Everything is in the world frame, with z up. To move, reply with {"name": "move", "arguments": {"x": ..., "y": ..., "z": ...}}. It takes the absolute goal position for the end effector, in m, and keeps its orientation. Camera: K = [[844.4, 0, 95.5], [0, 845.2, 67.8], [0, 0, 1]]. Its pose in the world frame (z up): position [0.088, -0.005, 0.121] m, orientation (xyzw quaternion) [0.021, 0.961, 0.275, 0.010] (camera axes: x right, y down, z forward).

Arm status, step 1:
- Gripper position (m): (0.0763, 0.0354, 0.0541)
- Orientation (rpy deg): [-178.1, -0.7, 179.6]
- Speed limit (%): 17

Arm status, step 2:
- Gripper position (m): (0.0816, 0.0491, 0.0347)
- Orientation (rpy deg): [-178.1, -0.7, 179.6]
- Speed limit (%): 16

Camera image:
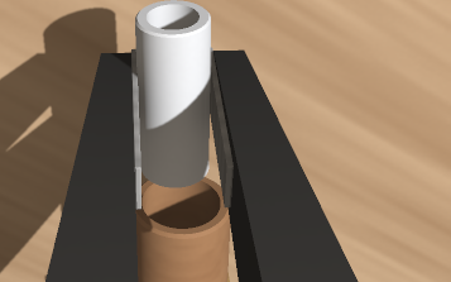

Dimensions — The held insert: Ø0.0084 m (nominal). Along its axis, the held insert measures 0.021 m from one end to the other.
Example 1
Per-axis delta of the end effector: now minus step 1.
(0.0053, 0.0137, -0.0194)
